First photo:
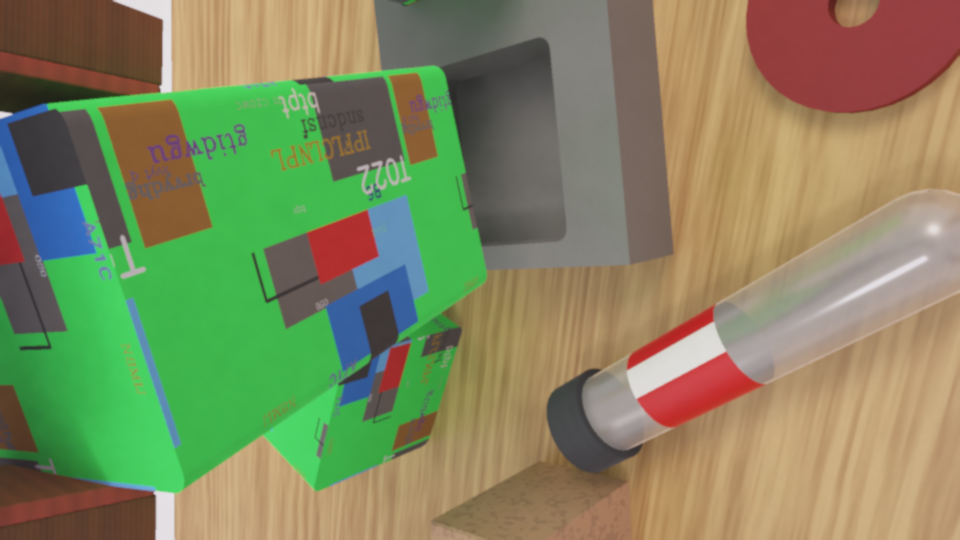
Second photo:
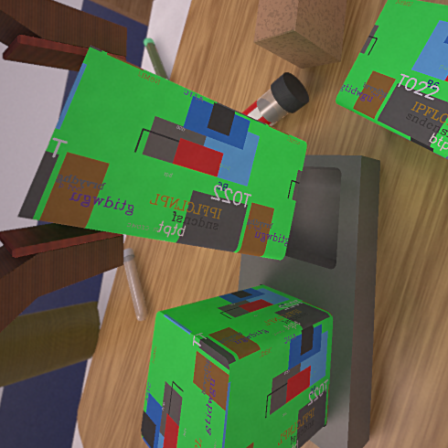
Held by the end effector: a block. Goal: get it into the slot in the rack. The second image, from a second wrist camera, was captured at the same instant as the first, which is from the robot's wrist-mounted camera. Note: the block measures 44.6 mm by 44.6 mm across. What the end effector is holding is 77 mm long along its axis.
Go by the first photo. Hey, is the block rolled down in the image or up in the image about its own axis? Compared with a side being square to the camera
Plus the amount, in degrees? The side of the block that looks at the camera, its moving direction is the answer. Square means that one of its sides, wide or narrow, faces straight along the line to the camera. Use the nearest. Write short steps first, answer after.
Across its tip, its midline runs from (351, 86) to (400, 291)
Square to the camera, that would run from (339, 90) to (412, 289)
So it's rolled about 8° down in the image
Answer: Down, 8°
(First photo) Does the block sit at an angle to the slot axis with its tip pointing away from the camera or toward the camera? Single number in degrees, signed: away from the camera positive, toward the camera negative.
13
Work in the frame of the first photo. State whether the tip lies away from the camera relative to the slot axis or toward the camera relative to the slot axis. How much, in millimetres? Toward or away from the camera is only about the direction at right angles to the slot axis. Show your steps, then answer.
The first photo: tip at (376, 192), slot at (481, 152)
The second photo: tip at (262, 194), slot at (298, 211)
Let g be the gap along the axis, d the offset away from the first photo's camera, and s the offset downward in the first photo
s ≈ 8.2 mm
In the first photo it looks 22.2 mm out along the axis: 0.65 g + 0.76 d - 0.03 s = 22.2
In the second photo it looks 15.1 mm out along the axis: 0.6 g - 0.78 d - 0.19 s = 15.1
Solving: g = 31.3 mm, d = 2.7 mm
Answer: Away, 2.7 mm
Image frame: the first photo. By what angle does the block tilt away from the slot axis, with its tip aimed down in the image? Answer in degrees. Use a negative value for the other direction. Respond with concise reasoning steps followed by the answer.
Tip at (376, 192)
50 mm back along its center line: (190, 257)
If it were straight, that would be at (139, 205)
The difference has a component of 50.5 px down in the image
At about 6.37 px/mm, that's 50.5 / 6.37 = 7.9 mm
Its back end leans asin(7.9 / 50) = 9° that way, so its tip points up in the image
Answer: -9
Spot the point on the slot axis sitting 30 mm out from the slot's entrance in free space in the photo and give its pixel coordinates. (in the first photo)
(388, 152)
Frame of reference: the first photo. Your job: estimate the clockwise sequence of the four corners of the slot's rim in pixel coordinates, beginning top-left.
(406, 77), (548, 34), (568, 241), (425, 250)
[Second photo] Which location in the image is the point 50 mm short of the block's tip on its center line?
(145, 159)
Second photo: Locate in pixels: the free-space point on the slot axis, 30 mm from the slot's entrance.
(256, 211)
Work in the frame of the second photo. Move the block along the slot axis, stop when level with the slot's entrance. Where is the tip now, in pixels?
(305, 196)
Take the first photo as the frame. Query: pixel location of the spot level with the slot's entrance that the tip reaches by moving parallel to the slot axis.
(473, 186)
